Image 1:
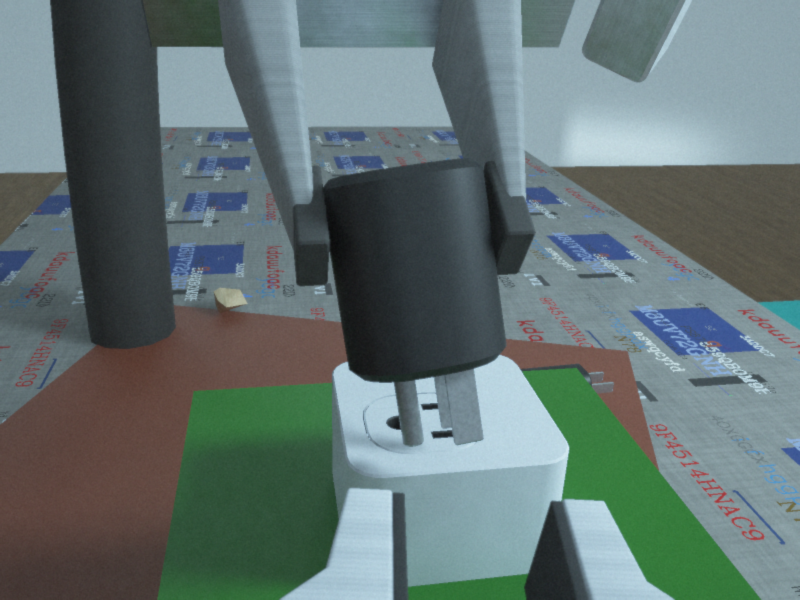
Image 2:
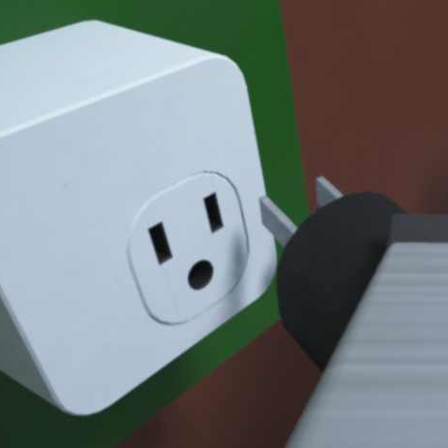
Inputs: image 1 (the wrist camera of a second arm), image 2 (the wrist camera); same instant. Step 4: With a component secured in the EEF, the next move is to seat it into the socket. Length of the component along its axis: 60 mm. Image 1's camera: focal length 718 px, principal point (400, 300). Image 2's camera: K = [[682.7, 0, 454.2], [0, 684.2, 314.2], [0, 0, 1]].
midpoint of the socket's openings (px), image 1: (421, 420)
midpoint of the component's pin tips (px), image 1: (439, 438)
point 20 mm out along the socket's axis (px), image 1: (425, 350)
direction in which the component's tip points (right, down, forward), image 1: [0.15, 0.98, 0.12]
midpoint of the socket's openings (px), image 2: (194, 250)
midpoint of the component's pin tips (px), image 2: (293, 219)
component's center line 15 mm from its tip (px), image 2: (332, 259)
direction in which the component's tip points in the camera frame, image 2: [-0.63, -0.59, 0.50]
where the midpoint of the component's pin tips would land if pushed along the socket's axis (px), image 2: (264, 208)
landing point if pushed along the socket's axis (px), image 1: (437, 467)

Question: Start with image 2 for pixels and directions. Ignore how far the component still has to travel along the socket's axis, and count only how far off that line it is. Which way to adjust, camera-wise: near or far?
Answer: Near.

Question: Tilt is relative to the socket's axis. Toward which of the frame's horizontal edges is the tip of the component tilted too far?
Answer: Toward the top edge

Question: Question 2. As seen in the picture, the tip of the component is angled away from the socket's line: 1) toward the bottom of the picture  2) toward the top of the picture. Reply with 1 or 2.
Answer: 2

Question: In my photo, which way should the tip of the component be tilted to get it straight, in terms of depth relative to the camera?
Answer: Toward the camera

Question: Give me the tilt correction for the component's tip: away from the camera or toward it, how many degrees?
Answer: Toward the camera, 8°

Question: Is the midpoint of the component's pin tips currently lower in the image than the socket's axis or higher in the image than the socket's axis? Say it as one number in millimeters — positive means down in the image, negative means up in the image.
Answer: -13

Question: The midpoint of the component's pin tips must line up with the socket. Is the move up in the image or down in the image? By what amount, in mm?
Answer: 13 mm down

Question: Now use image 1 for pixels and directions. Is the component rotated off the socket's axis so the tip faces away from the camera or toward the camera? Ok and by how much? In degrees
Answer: 16° toward

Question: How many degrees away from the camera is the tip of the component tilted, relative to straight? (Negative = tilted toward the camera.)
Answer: -16°
